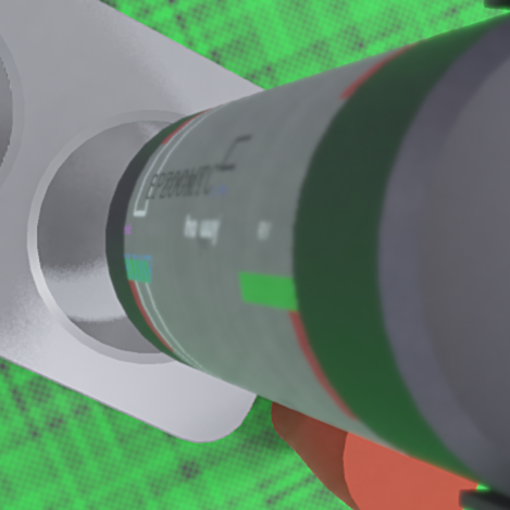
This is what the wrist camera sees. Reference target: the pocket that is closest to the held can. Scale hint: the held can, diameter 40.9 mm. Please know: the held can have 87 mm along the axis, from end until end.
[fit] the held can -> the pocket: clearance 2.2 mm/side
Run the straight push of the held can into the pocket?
Yes. It's lined up and straight, so push it straight in.
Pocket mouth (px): (152, 237)
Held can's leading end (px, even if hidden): (230, 240)
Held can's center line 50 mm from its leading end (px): (391, 247)
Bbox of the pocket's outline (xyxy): [37, 120, 262, 353]
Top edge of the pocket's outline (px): (157, 120)
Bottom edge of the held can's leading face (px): (225, 358)
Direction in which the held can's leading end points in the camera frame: [-0.20, -0.04, 0.98]
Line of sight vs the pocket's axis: 16°
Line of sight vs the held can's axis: 21°
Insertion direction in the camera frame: [-0.20, -0.04, 0.98]
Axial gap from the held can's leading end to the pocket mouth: 41.5 mm
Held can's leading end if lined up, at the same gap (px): (228, 240)
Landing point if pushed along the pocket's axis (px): (153, 237)
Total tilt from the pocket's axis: 0°
